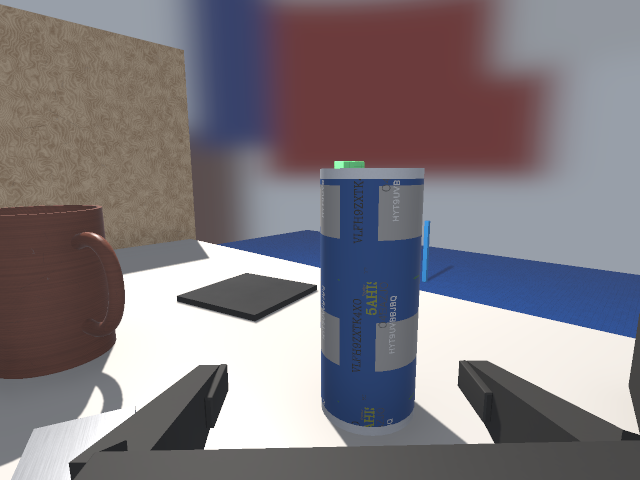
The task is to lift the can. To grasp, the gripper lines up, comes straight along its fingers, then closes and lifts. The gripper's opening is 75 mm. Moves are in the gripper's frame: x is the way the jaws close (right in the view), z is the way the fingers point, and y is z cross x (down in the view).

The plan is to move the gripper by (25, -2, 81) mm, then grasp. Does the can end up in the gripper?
Yes

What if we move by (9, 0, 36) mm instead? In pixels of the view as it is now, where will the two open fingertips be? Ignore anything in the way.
(267, 330) and (445, 328)

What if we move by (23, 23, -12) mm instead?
(299, 466) and (541, 461)

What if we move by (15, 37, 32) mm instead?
(284, 414) and (458, 411)

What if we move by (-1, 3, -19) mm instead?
(208, 424) and (479, 418)

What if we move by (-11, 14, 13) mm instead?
(206, 393) and (411, 389)

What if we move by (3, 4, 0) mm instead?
(238, 387) and (466, 383)

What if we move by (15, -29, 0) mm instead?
(271, 289) and (509, 287)
